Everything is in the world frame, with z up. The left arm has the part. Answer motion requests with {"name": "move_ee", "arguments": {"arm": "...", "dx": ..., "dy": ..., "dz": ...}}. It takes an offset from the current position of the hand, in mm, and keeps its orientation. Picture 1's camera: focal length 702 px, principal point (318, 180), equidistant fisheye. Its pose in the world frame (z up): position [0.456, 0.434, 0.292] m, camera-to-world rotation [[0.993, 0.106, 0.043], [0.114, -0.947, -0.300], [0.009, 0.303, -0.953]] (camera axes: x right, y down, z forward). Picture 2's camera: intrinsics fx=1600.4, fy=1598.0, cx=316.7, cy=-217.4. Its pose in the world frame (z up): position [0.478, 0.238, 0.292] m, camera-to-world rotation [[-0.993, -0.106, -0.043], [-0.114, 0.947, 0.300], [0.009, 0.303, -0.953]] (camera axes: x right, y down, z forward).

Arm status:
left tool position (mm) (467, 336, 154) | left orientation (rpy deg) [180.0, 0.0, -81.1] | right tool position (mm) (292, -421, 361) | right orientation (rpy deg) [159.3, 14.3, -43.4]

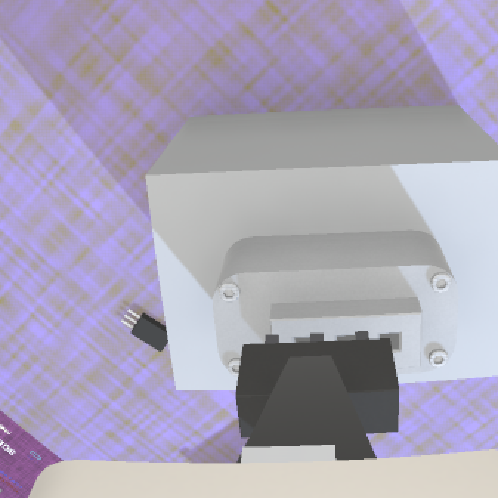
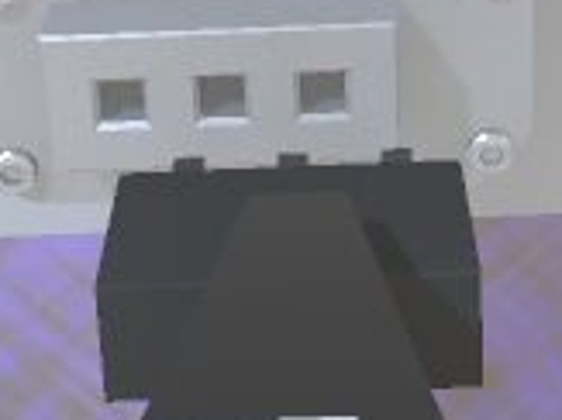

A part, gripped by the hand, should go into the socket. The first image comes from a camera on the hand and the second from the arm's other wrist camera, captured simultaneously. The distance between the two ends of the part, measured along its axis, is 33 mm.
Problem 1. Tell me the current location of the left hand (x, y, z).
(467, 336, 154)
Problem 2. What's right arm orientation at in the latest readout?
[159.3, 14.3, -43.4]
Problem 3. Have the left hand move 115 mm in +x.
{"name": "move_ee", "arguments": {"arm": "left", "dx": 115, "dy": 0, "dz": 0}}
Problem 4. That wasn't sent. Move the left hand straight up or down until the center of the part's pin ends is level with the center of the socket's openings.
{"name": "move_ee", "arguments": {"arm": "left", "dx": 0, "dy": 0, "dz": -6}}
